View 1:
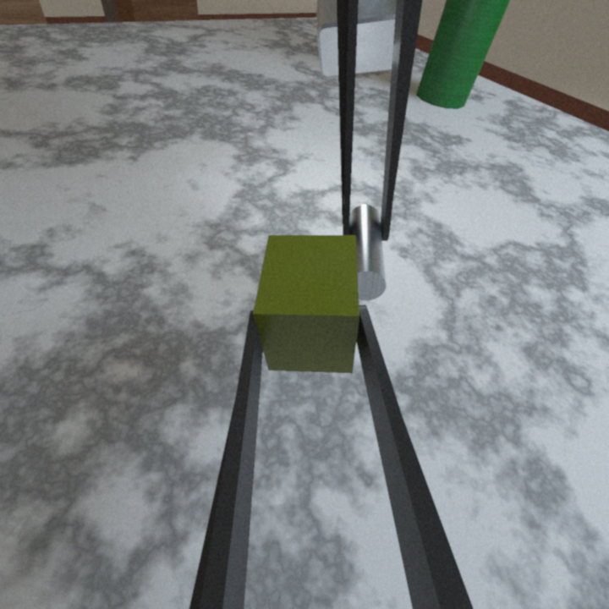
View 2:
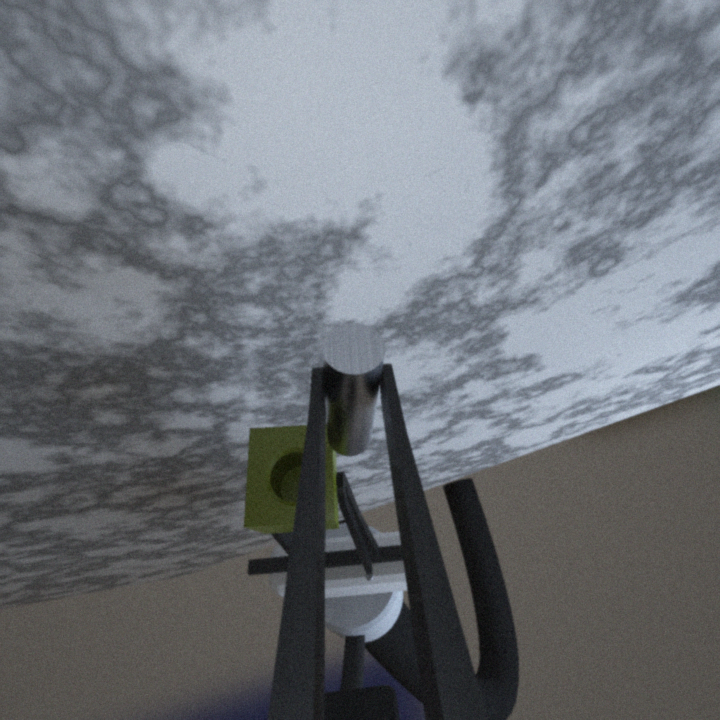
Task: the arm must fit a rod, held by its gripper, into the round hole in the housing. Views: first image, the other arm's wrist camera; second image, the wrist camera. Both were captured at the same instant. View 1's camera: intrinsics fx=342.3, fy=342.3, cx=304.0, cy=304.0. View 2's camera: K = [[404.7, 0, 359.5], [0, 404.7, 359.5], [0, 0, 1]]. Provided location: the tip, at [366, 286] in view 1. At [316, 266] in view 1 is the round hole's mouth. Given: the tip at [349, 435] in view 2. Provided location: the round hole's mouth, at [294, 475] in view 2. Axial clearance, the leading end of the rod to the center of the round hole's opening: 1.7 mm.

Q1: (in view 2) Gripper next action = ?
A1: Swing the rod's back end 7° down in the image, pivoting on its tip. Move the rod 19.3 mm left and 14.1 mm down in the image. Then guide it straight in.
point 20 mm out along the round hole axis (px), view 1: [318, 233]
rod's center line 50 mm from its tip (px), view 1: [364, 223]
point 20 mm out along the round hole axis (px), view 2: [285, 463]
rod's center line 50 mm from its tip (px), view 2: [353, 358]
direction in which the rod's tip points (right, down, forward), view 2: [-0.04, 0.56, 0.83]
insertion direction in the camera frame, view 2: [-0.01, 0.45, 0.89]
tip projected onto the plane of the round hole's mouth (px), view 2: [349, 436]
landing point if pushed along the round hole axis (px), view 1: [366, 289]
